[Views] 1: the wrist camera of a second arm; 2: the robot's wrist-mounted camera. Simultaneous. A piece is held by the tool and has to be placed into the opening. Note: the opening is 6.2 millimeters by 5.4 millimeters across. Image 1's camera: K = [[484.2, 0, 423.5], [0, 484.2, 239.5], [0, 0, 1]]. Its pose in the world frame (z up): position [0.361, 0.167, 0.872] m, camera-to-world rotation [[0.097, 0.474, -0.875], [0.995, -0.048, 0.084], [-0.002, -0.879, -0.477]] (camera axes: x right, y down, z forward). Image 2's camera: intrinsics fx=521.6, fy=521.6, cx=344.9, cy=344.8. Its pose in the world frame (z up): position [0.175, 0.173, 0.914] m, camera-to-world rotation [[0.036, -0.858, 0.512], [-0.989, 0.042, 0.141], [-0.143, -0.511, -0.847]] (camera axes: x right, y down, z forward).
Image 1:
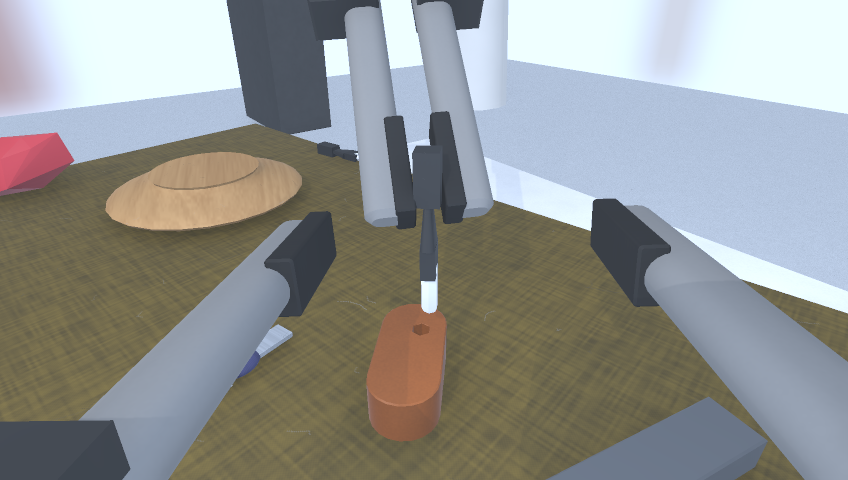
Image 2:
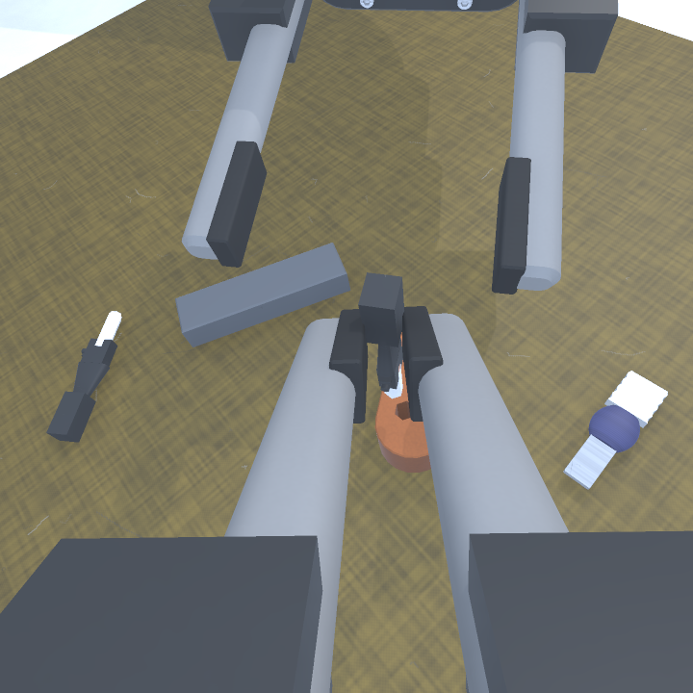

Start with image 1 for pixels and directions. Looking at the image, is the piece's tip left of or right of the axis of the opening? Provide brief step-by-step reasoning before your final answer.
Bottom at (429, 309), opening at (421, 329)
Gap along the axis ≈ 8.8 mm
Pushed straight in, it lands at (429, 332)
Its miss has a component of 8.5 px right
Scale that way ≈ 3.11 px/mm
Offset = 8.5 / 3.11 = 2.7 mm
Final answer: right

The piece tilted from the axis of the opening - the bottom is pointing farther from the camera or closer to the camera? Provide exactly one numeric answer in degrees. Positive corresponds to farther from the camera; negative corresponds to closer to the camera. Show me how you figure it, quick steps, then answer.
Bottom at (429, 309)
50 mm back along its center line: (427, 152)
If it were straight, that would be at (430, 155)
The difference has a component of 2.8 px farther from the camera
At about 1.21 px/mm, that's 2.8 / 1.21 = 2.3 mm
Its rear end leans asin(2.3 / 50) = 3° that way, so its bottom points closer to the camera
Final answer: -3

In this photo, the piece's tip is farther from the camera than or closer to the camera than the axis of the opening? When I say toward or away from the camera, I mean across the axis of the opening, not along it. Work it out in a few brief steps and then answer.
Image 1: bottom at (429, 309), opening at (421, 329)
Image 2: bottom at (394, 392), opening at (404, 410)
Let g be the gap along the axis, d the offset away from image 1's camera, and s the offset to the right in image 1
s ≈ 2.7 mm
In image 1 it looks 5.9 mm out along the axis: 0.78 g + 0.63 d - 0.01 s = 5.9
In image 2 it looks 5.4 mm out along the axis: 0.4 g - 0.9 d + 0.16 s = 5.4
Solving: g = 8.9 mm, d = -1.6 mm
Final answer: closer
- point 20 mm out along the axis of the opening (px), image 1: (420, 276)
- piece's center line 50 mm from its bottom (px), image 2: (380, 293)
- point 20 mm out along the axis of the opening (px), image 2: (401, 379)
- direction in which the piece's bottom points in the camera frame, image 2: [0.13, 0.47, 0.87]
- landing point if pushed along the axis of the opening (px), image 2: (395, 405)

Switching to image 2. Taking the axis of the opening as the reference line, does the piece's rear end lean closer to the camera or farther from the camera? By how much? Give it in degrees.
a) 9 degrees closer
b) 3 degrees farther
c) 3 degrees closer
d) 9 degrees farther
c

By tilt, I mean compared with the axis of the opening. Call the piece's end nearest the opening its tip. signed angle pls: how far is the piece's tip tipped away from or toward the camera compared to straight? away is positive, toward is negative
+3°
